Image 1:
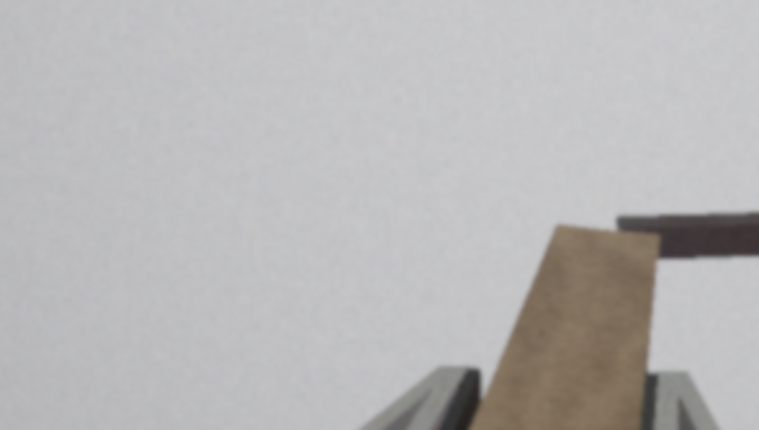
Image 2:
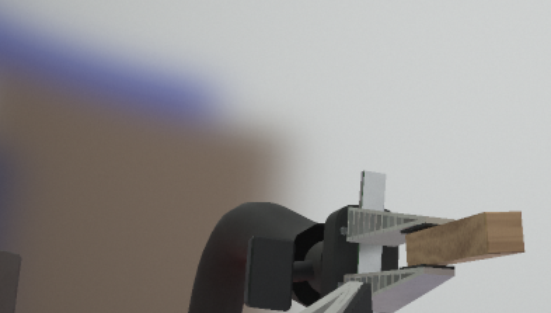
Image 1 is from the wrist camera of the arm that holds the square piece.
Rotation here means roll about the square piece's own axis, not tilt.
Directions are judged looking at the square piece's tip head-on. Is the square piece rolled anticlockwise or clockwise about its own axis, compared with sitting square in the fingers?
anticlockwise
